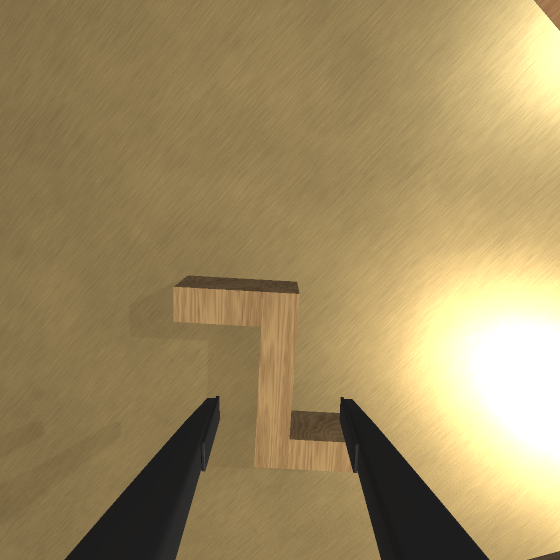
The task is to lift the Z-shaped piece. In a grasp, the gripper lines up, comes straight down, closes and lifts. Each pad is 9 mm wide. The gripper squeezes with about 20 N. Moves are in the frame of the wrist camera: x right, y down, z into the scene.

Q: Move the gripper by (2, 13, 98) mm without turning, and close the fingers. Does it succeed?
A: Yes
